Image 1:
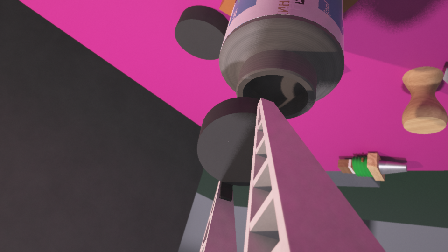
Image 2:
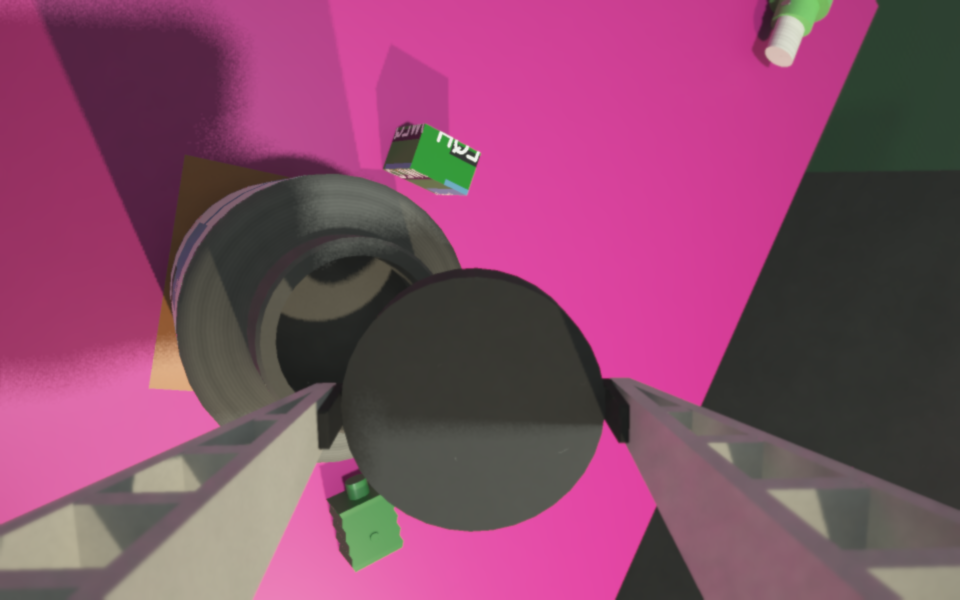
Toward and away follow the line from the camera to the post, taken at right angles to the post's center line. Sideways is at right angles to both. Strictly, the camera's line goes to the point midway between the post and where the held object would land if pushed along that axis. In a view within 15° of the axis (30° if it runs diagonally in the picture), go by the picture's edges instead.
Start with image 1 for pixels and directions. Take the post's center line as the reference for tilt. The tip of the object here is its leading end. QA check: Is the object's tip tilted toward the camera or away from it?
The tip is tilted 24° away from the camera.

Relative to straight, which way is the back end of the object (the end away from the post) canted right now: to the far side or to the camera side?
Camera side

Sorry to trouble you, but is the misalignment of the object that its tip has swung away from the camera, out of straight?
Yes

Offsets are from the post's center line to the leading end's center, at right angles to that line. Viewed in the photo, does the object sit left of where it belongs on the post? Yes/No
Yes

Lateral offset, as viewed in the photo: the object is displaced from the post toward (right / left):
Left

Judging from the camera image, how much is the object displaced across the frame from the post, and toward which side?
16 mm toward the left

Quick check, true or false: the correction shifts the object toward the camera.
True

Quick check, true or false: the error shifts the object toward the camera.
False

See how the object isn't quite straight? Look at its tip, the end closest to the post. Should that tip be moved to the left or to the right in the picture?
Right
